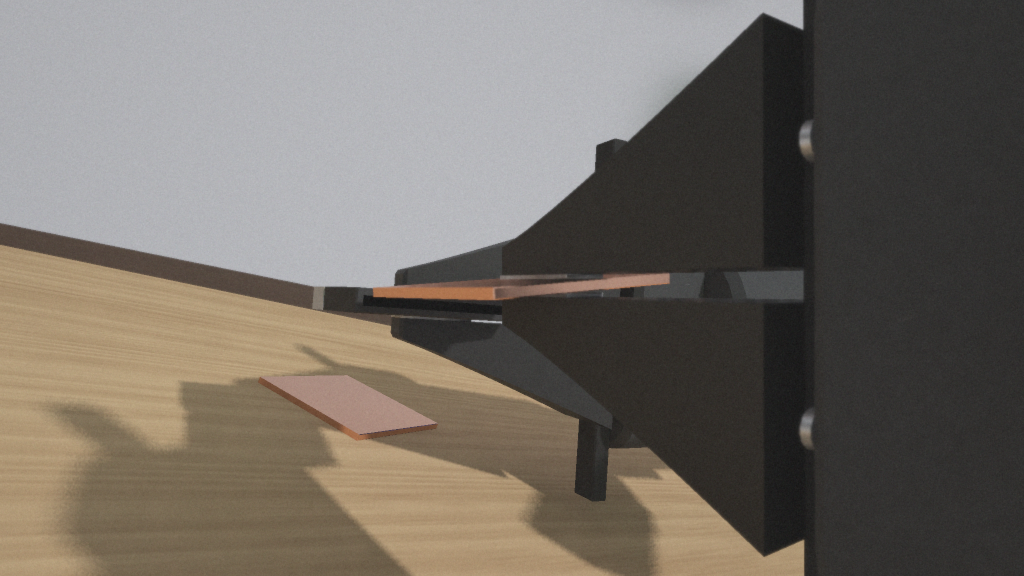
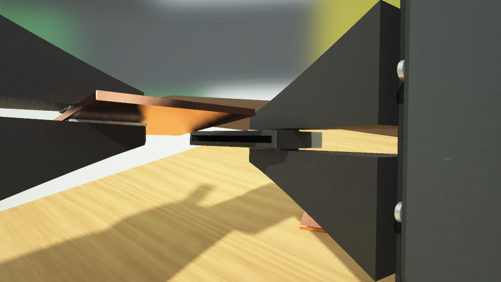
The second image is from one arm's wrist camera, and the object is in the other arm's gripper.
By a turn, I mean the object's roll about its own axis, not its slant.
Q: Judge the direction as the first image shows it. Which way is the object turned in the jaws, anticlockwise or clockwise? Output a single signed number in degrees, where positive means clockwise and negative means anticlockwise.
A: -4
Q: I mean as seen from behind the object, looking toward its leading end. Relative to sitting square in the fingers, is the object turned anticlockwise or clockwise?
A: anticlockwise
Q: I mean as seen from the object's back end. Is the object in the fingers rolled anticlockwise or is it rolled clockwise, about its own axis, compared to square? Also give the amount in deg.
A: 4° anticlockwise
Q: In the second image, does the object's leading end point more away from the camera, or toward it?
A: away
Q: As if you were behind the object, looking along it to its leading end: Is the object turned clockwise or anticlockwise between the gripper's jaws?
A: anticlockwise
